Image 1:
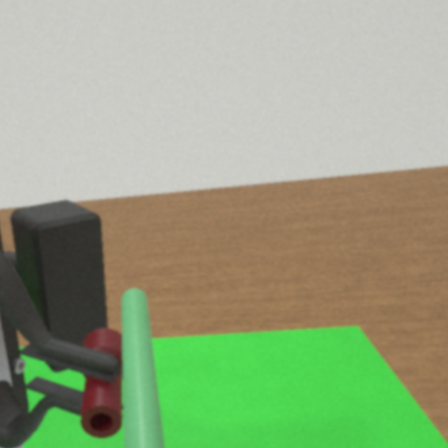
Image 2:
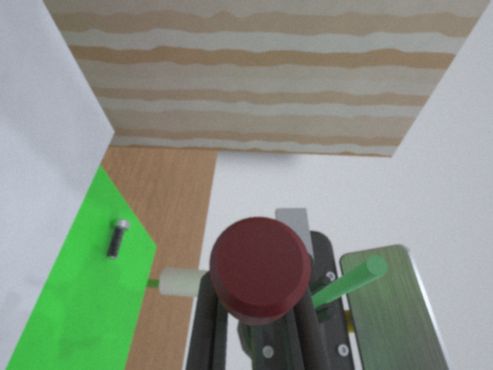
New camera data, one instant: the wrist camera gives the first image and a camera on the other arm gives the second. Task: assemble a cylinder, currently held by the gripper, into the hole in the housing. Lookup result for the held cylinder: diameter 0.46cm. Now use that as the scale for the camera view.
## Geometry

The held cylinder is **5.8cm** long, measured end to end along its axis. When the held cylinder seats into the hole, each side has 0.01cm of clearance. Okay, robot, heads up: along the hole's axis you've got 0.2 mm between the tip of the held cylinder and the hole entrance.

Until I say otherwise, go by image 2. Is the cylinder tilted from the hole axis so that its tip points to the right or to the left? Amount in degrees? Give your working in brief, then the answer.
Tip at (377, 265)
50 mm back along its center line: (318, 300)
If it were straight, that would be at (321, 300)
The difference has a component of 3.0 px to the left
At about 2.63 px/mm, that's 3.0 / 2.63 = 1.1 mm
Its tail end leans asin(1.1 / 50) = 1° that way, so its tip points to the right
=> Right, 1 degree
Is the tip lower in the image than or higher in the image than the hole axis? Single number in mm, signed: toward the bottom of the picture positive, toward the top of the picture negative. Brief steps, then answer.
Tip at (377, 265), hole at (251, 301)
Gap along the axis ≈ 0.2 mm
Pushed straight in, it lands at (377, 265)
Its miss has a component of 37.0 px toward the top of the picture
Scale that way ≈ 4.82 px/mm
Offset = 37.0 / 4.82 = 7.7 mm
=> -7.7
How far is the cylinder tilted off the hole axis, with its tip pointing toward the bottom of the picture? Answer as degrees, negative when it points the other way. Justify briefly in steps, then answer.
Tip at (377, 265)
50 mm back along its center line: (318, 300)
If it were straight, that would be at (321, 300)
The difference has a component of 0.7 px toward the top of the picture
At about 2.82 px/mm, that's 0.7 / 2.82 = 0.2 mm
Its tail end leans asin(0.2 / 50) = 0° that way
=> 0
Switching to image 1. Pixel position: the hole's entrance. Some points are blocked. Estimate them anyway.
(101, 422)
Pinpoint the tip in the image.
(134, 300)
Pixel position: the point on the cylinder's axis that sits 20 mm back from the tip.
(138, 363)
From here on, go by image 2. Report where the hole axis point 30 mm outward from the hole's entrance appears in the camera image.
(248, 317)
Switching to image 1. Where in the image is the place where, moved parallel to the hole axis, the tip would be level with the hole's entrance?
(134, 299)
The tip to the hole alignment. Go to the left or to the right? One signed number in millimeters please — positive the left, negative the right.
6.1
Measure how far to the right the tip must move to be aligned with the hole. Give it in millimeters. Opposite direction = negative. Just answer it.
-6.1
